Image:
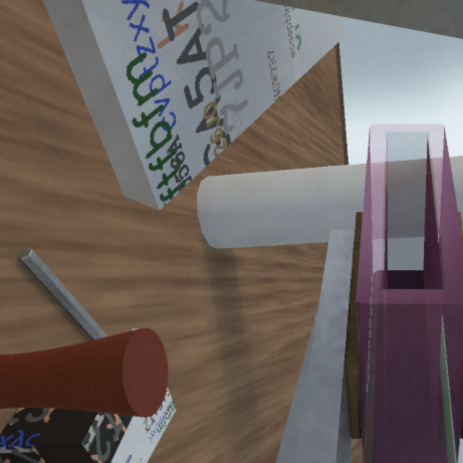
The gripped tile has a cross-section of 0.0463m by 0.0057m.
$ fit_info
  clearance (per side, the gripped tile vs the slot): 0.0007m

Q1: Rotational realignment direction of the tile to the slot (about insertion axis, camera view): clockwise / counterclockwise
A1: counterclockwise
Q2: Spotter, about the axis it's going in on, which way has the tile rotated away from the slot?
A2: Clockwise
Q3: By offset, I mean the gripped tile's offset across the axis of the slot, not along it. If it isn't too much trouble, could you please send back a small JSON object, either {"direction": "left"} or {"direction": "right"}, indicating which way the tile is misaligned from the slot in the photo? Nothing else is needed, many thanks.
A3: {"direction": "left"}
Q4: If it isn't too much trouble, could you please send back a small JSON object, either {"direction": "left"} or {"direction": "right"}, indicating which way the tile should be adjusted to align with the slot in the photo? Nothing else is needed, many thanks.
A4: {"direction": "right"}
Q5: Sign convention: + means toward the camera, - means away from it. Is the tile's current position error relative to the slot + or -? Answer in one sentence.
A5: The error is -.
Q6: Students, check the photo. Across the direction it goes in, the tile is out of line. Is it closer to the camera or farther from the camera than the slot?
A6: Farther
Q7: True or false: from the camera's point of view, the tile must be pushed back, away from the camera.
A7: False
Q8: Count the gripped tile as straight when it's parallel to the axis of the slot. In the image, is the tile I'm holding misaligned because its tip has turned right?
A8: Yes
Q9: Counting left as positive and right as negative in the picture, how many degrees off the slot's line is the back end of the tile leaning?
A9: 1.7°
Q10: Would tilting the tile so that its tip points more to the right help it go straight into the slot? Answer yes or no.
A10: no
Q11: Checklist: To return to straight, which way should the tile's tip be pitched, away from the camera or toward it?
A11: The tip should be pitched 14.1° toward the camera.
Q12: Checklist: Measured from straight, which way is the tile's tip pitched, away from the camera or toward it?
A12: The tip is pitched 14.1° away from the camera.
